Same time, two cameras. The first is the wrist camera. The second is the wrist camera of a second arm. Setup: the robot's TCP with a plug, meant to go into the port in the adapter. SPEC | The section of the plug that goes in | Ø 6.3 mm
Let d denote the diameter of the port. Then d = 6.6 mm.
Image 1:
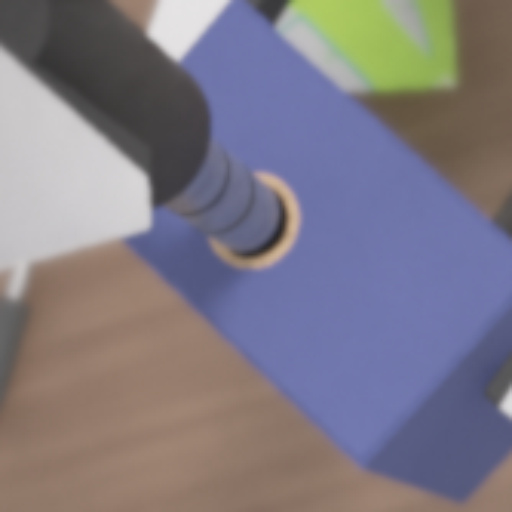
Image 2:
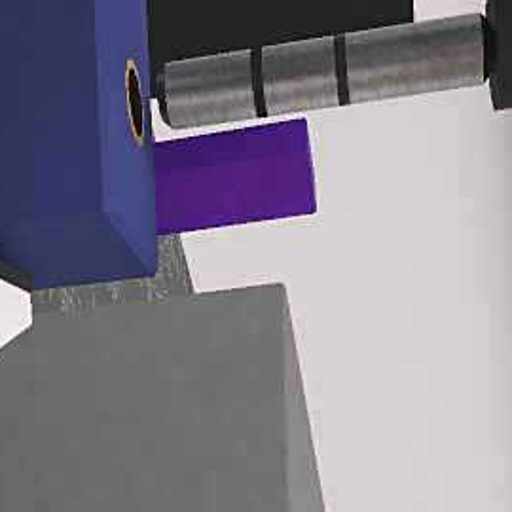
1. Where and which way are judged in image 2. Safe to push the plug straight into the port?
Yes. It's lined up and straight, so guide it straight in.

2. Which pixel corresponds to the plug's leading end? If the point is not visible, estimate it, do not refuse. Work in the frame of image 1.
(245, 215)

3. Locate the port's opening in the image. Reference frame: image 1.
(252, 221)

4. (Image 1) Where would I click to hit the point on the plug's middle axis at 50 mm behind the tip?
(36, 57)

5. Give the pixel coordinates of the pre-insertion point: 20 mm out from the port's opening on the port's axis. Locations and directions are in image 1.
(186, 172)

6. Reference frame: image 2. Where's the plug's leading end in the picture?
(161, 98)

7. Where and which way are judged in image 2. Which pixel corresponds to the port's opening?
(135, 102)

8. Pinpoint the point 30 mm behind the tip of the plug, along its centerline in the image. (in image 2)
(491, 47)

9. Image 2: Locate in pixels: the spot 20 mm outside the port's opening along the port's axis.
(347, 69)

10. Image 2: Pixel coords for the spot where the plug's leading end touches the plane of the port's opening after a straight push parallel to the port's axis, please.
(135, 102)

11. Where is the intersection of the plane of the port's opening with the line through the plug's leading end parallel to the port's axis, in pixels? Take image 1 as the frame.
(252, 221)
